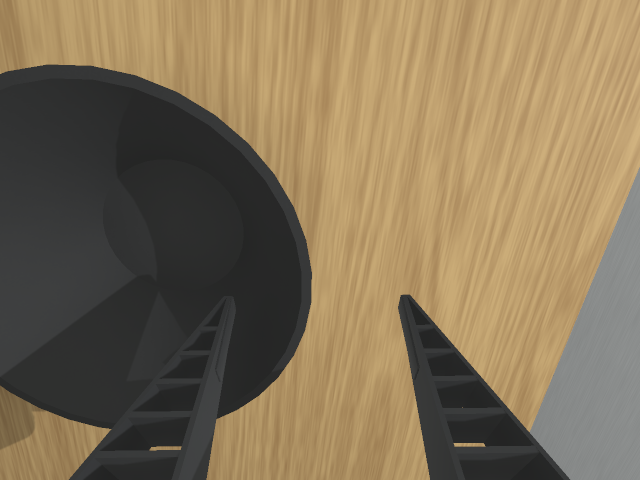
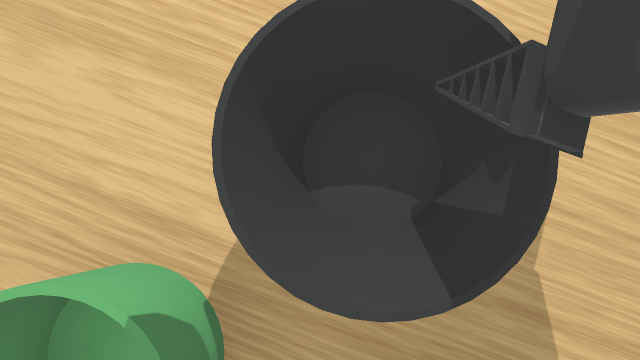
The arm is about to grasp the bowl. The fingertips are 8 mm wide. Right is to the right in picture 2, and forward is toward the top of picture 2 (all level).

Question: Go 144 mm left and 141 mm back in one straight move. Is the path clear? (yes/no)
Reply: no
